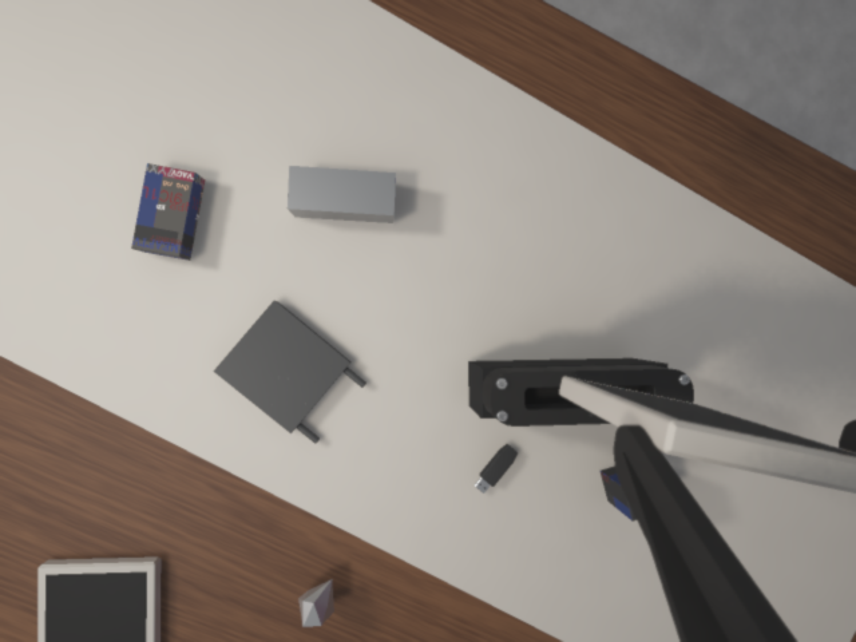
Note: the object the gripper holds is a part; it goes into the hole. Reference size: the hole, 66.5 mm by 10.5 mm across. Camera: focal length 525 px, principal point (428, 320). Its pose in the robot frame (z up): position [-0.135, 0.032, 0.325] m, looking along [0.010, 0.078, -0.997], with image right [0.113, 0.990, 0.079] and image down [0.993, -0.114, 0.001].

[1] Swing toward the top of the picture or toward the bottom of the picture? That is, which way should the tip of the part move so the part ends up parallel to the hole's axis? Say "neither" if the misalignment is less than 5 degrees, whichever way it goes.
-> neither
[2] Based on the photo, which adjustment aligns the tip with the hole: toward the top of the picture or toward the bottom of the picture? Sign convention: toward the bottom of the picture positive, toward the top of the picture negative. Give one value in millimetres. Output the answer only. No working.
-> +5.1
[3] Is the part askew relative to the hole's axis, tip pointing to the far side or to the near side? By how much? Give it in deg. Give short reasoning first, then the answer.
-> If it were straight, the part would be seen about 27° from end-on
It's seen about 22° from end-on
Its tail end leans 27 - 22 = 5° to the near side, so its tip points to the far side
Answer: Far side, 5 degrees
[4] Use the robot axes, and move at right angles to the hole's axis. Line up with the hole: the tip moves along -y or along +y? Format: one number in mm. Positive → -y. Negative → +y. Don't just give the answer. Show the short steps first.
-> Move toward the bottom of the picture ≈ 5.1 mm, along [0.90, -0.44, 0.00]
Move to the far side ≈ -8.1 mm, along [0.44, 0.90, 0.00]
y: 5.1 × -0.44 + -8.1 × 0.9 = -9.5 mm
Answer: +9.5
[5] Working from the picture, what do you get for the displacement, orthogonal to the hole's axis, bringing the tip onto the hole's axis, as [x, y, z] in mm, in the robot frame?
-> [1.0, -9.5, 0.0]
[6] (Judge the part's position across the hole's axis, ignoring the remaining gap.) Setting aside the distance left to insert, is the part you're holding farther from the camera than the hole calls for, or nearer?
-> Farther
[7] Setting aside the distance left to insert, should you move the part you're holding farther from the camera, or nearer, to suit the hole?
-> Nearer
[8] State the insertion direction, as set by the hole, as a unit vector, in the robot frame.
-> [0.00, 0.00, -1.00]
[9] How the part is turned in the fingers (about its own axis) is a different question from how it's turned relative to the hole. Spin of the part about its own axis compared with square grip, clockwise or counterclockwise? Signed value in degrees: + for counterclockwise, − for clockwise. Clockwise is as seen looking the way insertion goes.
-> -13
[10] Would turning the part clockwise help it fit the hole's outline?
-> No.
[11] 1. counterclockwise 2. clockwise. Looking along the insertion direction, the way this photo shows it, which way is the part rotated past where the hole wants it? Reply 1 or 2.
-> 2
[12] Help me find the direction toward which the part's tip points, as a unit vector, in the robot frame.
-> [0.01, 0.08, -1.00]
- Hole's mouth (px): (590, 397)
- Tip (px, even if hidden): (628, 399)
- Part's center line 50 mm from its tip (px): (681, 420)
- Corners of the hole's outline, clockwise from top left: (525, 388), (654, 385), (654, 406), (525, 409)
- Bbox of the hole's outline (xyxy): [525, 385, 654, 409]
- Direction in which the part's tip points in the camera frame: [0.00, 0.00, 1.00]
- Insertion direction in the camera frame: [-0.08, 0.00, 1.00]
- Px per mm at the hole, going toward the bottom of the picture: 2.0
